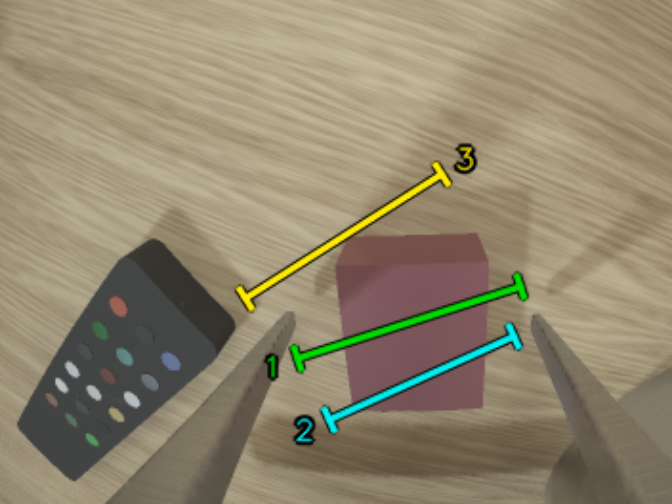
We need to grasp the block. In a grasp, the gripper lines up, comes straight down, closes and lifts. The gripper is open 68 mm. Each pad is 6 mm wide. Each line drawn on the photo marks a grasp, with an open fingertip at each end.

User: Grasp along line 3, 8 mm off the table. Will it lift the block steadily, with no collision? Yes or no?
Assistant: No
